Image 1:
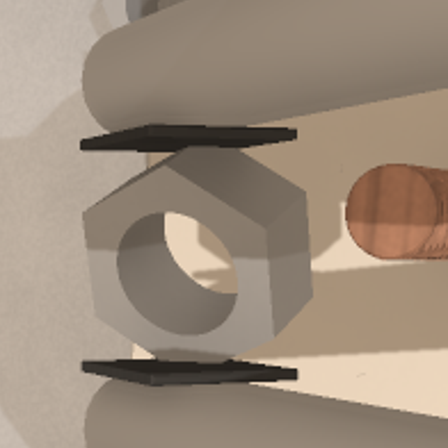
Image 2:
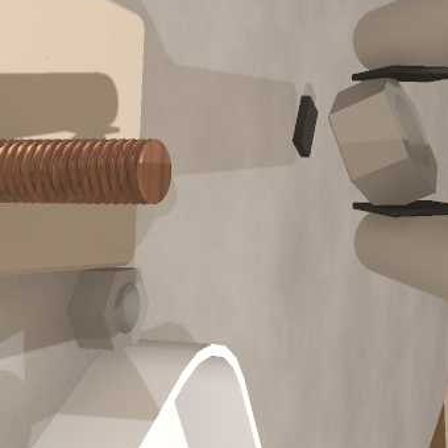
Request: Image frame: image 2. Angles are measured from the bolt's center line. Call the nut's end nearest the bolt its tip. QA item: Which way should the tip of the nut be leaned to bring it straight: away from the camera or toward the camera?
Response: The tip should be leaned 2° toward the camera.

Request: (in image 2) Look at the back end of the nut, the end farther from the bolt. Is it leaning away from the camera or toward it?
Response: Toward it

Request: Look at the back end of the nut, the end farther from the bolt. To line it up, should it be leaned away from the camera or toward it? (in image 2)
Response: Away

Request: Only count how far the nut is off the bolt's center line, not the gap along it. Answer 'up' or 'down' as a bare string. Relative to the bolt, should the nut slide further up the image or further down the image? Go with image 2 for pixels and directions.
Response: down

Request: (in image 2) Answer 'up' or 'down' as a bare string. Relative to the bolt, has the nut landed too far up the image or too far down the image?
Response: up

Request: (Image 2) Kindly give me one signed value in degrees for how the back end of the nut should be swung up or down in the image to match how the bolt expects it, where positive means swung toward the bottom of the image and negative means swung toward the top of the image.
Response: +22°

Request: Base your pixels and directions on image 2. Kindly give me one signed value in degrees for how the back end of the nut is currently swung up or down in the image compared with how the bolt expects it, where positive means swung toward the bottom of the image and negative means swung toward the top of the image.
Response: -22°

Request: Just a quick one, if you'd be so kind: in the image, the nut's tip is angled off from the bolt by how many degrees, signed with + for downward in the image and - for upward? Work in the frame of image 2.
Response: +22°

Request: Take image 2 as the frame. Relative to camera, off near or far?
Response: Far

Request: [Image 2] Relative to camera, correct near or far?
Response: Near

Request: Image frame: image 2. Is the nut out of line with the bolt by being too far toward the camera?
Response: No
